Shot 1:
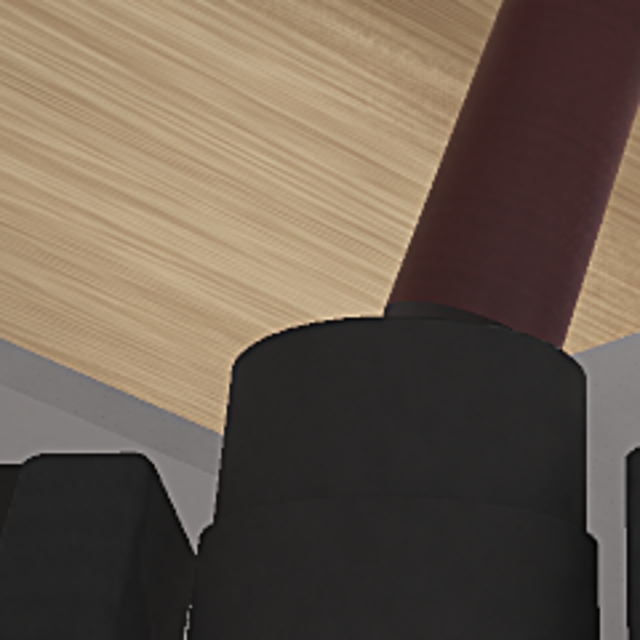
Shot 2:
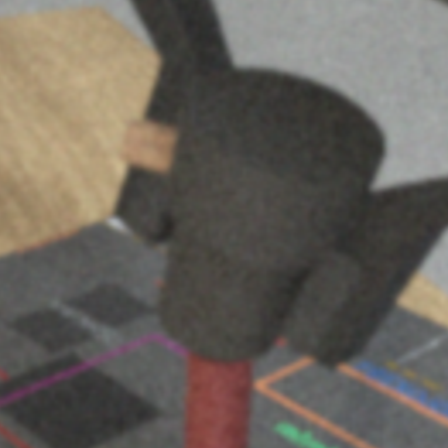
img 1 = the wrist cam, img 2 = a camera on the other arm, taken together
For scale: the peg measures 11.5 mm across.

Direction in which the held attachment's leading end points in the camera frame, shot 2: [-0.16, 0.69, 0.71]
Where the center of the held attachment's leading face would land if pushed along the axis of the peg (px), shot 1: (431, 321)
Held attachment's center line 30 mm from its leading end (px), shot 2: (268, 172)
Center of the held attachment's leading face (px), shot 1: (411, 376)
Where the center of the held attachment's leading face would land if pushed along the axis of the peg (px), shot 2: (216, 338)
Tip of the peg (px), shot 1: (469, 341)
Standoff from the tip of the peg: 3.6 mm
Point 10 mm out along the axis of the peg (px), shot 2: (222, 294)
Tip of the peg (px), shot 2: (220, 346)

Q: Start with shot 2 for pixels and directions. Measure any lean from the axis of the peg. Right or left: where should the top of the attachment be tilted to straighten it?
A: left
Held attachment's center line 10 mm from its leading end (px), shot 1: (401, 546)

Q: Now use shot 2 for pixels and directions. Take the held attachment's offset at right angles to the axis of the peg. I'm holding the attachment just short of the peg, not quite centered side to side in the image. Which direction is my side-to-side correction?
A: Rightward.

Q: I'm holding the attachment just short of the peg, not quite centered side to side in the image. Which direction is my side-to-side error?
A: Leftward.
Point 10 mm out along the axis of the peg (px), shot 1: (414, 497)
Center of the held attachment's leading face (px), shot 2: (217, 319)

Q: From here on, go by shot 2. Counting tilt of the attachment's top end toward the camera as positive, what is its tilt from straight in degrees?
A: 10.5°

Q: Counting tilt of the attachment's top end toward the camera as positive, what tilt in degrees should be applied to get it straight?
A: -10.5°

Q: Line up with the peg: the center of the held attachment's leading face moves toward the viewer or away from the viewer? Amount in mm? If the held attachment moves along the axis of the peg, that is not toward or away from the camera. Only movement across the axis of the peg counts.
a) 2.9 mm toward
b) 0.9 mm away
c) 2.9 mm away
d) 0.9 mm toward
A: a

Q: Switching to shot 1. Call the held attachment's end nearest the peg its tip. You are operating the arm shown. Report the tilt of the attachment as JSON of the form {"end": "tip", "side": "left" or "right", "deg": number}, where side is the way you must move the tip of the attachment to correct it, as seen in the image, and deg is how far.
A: {"end": "tip", "side": "right", "deg": 16.5}

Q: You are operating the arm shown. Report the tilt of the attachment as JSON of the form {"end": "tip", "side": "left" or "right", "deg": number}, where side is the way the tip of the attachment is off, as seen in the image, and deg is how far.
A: {"end": "tip", "side": "left", "deg": 16.5}
